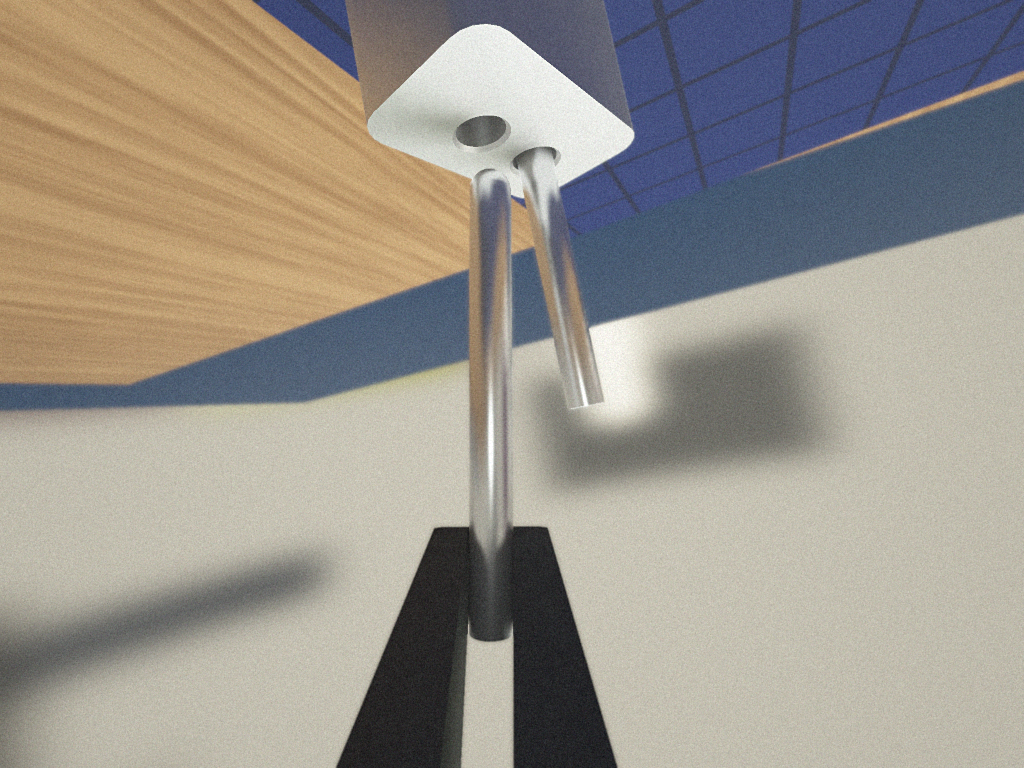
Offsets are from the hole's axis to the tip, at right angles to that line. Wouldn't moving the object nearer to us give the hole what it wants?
No

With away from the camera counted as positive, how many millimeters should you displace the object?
0.8 mm

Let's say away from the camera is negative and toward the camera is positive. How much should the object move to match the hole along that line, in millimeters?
-0.8 mm

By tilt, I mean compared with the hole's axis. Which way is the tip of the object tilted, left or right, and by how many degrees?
Right, 11 degrees
